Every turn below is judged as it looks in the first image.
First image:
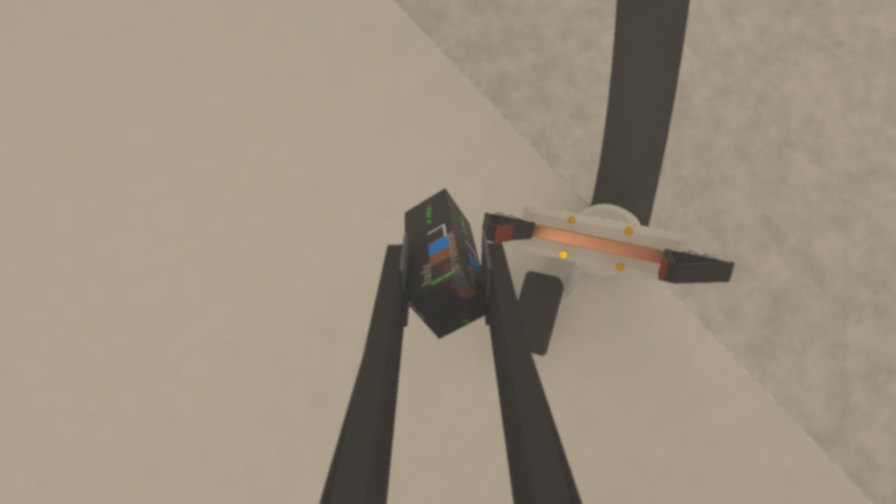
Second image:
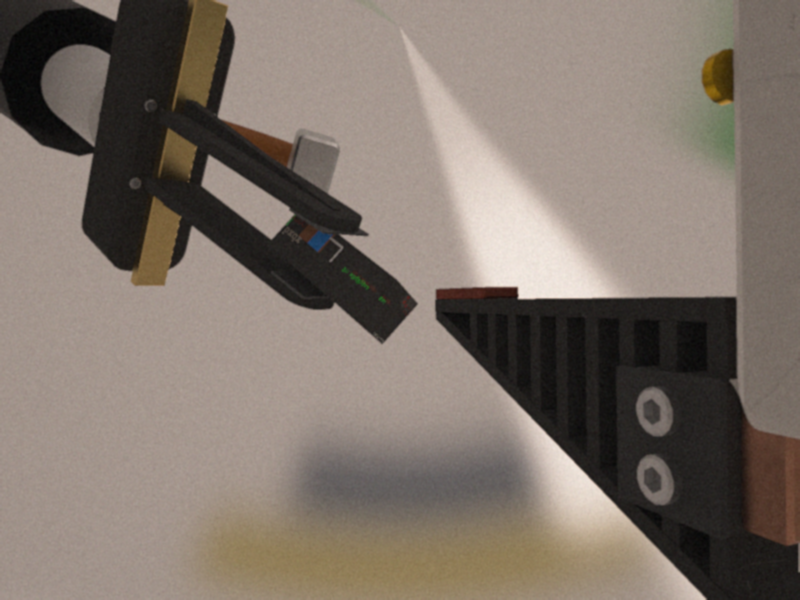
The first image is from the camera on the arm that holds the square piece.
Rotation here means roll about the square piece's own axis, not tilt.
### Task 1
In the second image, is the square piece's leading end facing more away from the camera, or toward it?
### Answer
toward
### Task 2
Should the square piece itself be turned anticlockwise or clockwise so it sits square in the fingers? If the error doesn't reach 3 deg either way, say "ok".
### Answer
clockwise
